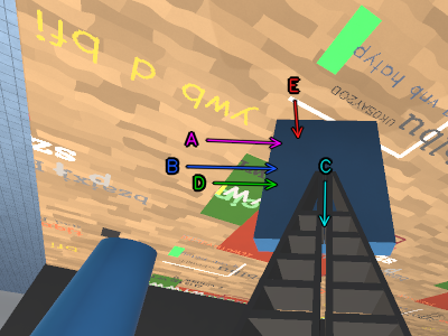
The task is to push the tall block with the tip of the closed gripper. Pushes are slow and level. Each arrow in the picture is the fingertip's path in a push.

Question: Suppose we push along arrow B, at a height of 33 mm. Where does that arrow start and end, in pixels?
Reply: From (187, 166) to (275, 168)

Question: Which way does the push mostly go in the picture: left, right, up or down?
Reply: right

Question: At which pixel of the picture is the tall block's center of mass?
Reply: (325, 177)

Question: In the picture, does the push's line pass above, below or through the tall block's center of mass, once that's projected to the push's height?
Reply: Through it

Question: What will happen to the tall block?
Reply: It slides along with almost no turn.
